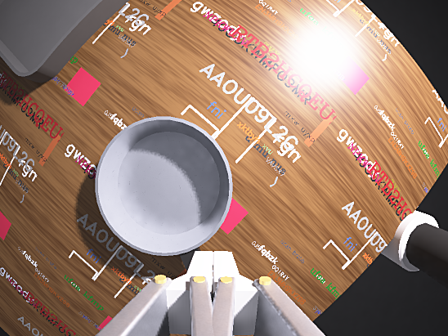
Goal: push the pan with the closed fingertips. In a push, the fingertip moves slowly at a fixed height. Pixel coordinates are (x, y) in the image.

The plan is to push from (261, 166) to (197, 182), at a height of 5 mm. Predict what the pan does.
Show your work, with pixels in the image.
In the image, it goes mostly left.
The center of mass is at (167, 191).
The push's line passes through the center of mass.
Pushing left, through the center of mass, slides it with almost no turn.
Answer: It slides along with almost no turn.
